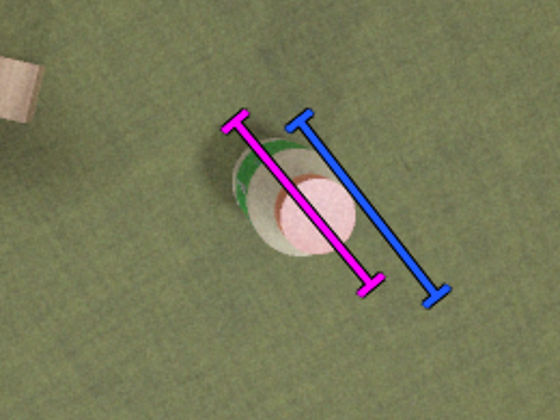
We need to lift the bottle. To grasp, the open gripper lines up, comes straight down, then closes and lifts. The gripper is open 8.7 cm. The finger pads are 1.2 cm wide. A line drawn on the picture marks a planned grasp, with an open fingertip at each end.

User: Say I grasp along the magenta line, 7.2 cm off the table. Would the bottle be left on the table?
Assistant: No.
